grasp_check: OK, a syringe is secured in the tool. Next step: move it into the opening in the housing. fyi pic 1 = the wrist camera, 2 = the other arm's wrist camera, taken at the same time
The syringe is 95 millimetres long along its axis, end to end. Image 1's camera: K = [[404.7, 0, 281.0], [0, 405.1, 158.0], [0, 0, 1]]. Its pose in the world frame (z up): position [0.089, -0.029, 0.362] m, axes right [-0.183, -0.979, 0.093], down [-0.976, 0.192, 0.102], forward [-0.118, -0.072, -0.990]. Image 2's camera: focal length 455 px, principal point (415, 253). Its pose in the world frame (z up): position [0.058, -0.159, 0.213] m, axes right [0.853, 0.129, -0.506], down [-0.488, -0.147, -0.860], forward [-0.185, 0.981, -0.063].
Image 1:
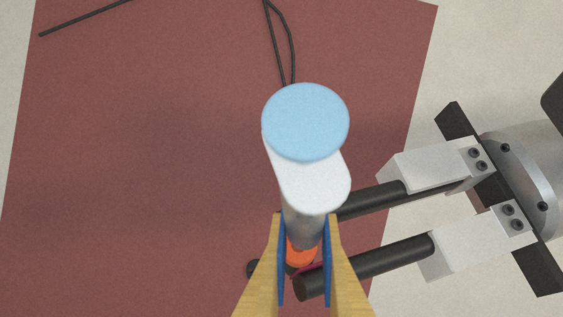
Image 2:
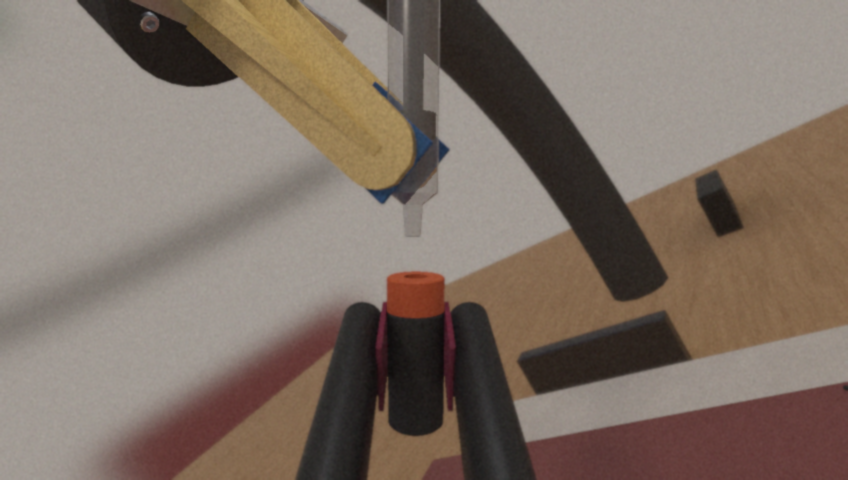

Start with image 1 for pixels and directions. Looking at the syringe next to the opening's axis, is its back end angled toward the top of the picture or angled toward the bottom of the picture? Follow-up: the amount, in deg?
0 deg
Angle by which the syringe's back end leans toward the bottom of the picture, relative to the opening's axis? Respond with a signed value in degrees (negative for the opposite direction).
0
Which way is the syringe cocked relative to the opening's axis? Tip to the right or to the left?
Right
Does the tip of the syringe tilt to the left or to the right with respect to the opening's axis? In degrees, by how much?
Right, 2 deg
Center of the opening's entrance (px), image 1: (298, 244)
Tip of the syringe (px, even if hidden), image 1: (304, 239)
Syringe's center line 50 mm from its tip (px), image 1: (304, 199)
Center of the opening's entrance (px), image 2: (415, 276)
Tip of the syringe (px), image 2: (412, 236)
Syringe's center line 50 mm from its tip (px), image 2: (413, 33)
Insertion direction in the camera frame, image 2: [0.00, 0.99, 0.15]
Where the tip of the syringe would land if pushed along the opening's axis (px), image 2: (412, 277)
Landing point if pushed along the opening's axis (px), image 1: (303, 245)
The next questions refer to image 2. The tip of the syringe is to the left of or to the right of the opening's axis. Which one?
Left
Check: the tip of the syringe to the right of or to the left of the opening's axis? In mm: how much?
Left, 0.7 mm
